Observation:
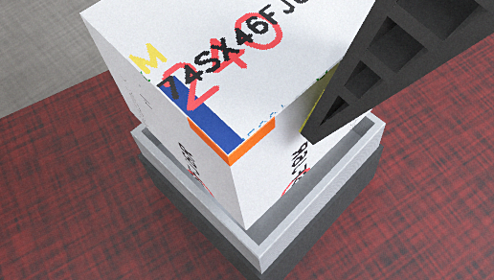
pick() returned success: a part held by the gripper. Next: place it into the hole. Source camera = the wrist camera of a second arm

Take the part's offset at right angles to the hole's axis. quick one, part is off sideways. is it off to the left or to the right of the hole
to the left
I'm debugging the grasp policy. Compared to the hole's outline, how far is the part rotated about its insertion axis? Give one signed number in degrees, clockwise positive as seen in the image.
2°
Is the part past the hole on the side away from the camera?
No
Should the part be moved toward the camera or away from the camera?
away from the camera
